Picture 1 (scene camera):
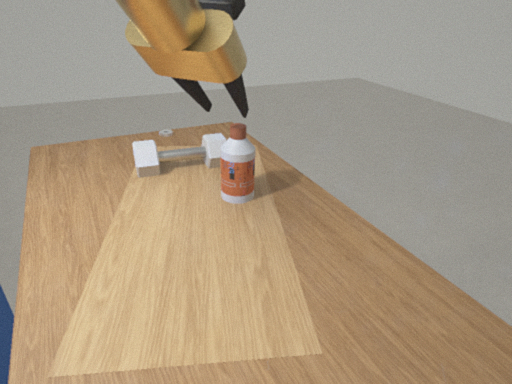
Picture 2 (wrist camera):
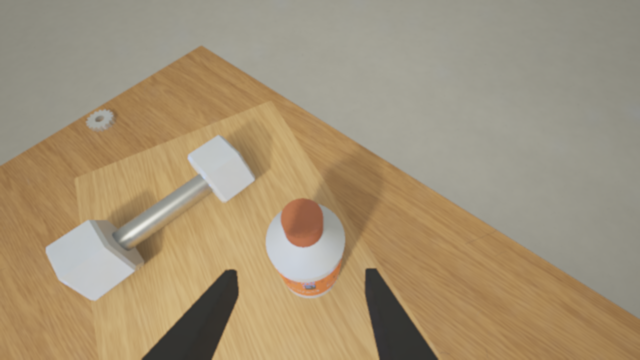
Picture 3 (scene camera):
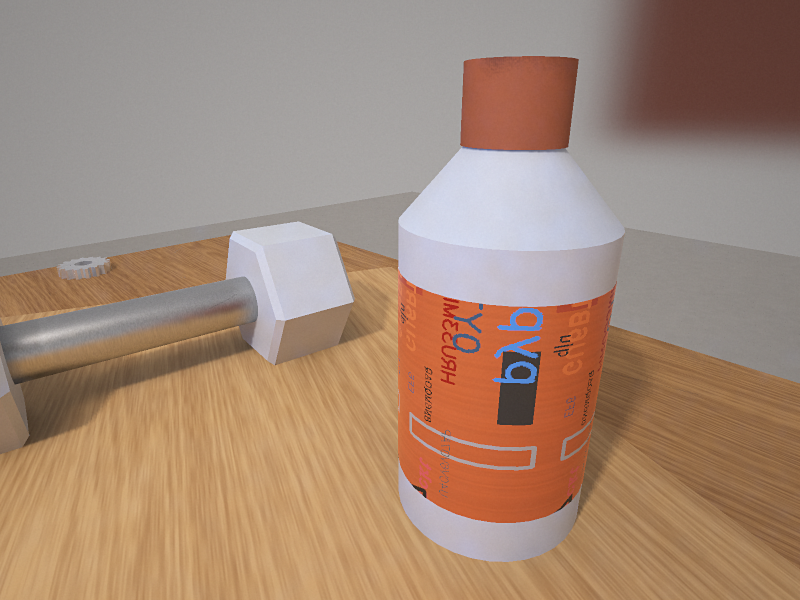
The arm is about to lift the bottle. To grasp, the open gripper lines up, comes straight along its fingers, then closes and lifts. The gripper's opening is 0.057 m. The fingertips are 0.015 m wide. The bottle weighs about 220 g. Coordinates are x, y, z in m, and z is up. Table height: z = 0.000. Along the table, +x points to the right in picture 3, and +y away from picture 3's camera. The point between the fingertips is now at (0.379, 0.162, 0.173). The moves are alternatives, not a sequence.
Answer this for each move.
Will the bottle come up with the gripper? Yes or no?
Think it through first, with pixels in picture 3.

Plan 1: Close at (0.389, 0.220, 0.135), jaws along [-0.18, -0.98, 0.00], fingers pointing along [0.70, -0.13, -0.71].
Open fingertips: (556, 54) and (537, 70)
Their height above the table: 0.135 m
Way in: clear.
The fingers overlap it by 0.007 m from their tips.
Width at the pads: 0.027 m
Once gripped, the pads press on it head-on.
Weight: about 220 g
Center of mass: (497, 344)
The pads can hold that.
Answer: Yes

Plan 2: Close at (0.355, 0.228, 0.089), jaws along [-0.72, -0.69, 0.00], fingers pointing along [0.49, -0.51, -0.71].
Open fingertips: (344, 240) and (471, 212)
Their height above the table: 0.089 m
Way in: clear.
The fingers overlap it by 0.004 m from their tips.
They only catch its edge, so the first finger pushes it aside.
Answer: No

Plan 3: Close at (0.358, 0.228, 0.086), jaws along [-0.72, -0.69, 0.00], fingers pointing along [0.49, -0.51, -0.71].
Open fingertips: (354, 252) and (478, 221)
Their height above the table: 0.086 m
Way in: clear.
The fingers overlap it by 0.007 m from their tips.
They meet a corner or a slope.
That's too steep for friction to hold.
Answer: No

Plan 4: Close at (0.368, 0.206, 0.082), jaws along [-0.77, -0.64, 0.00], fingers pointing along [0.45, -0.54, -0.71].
Open fingertips: (383, 291) and (524, 250)
Their height above the table: 0.082 m
Way in: a finger hits the bottle at (481, 202).
Answer: No

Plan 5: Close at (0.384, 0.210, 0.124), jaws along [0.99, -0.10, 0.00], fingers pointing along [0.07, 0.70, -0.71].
Open fingertips: (420, 106) and (643, 107)
Their height above the table: 0.124 m
Way in: clear.
The fingers overlap it by 0.018 m from their tips.
Width at the pads: 0.027 m
Once gripped, the pads press on it head-on.
Weight: about 220 g
Center of mass: (497, 344)
The pads can hold that.
Answer: Yes

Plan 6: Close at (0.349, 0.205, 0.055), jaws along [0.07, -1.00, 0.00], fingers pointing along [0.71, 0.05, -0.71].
Open fingertips: (390, 315) and (404, 406)
Their height above the table: 0.055 m
Way in: clear.
The fingers overlap it by 0.006 m from their tips.
They meet a corner or a slope.
That's too steep for friction to hold.
Answer: No

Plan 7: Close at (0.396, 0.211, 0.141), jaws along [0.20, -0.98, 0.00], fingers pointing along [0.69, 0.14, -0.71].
Open fingertips: (532, 46) and (659, 16)
Their height above the table: 0.141 m
Way in: clear.
Between the pads: nothing. They close 0.001 m short of it.
Answer: No

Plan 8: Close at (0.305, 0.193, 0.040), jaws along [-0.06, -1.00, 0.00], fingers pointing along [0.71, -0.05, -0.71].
Open fingertips: (203, 486) and (275, 368)
Their height above the table: 0.040 m
Way in: clear.
Between the pads: nothing. They close 0.054 m short of it.
Answer: No
